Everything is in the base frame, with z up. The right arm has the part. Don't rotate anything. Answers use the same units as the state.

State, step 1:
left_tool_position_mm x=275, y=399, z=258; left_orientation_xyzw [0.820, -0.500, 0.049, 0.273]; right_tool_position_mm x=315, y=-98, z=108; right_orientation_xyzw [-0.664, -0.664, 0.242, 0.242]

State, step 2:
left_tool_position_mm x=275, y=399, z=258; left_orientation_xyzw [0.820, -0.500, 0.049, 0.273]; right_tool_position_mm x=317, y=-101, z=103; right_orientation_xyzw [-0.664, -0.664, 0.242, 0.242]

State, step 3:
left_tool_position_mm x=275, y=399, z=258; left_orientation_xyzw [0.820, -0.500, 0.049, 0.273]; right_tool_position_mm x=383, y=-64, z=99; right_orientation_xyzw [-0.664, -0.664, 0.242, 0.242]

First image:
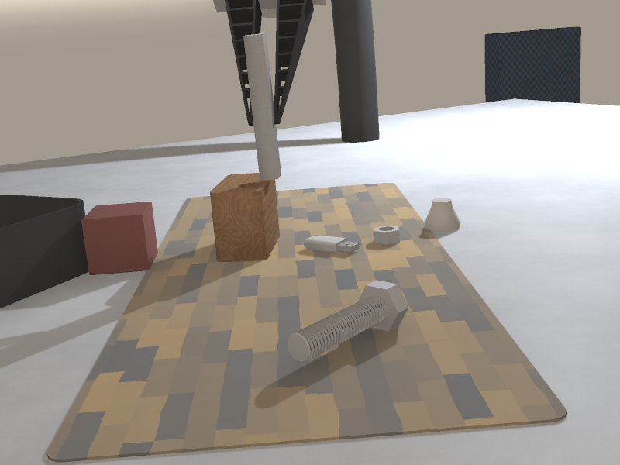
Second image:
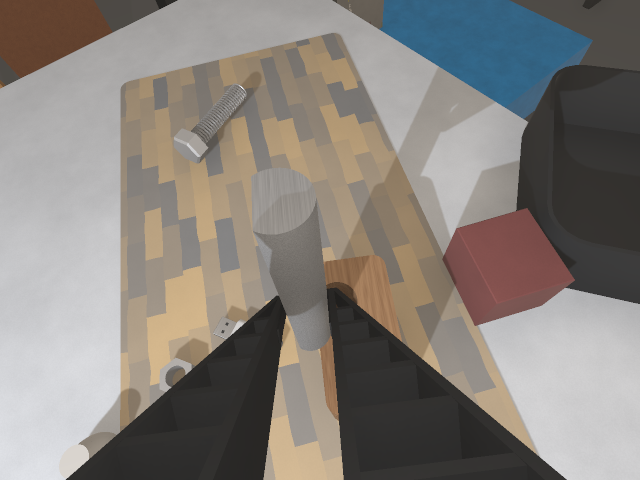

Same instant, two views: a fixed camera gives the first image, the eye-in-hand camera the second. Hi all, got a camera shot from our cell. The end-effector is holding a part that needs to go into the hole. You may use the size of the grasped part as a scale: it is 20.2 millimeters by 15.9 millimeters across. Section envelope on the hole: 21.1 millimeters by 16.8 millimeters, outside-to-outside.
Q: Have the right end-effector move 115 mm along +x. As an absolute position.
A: x=498, y=-64, z=99
